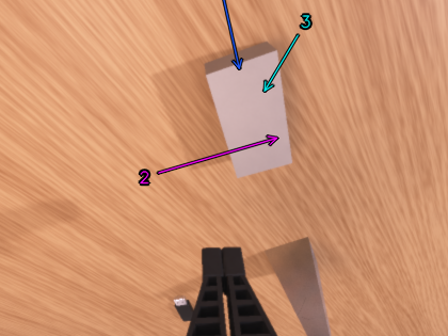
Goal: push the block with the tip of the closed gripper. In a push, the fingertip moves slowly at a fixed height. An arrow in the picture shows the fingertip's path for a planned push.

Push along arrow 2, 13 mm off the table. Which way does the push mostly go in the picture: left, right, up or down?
right

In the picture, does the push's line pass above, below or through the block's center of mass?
Below it

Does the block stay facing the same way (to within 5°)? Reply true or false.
false
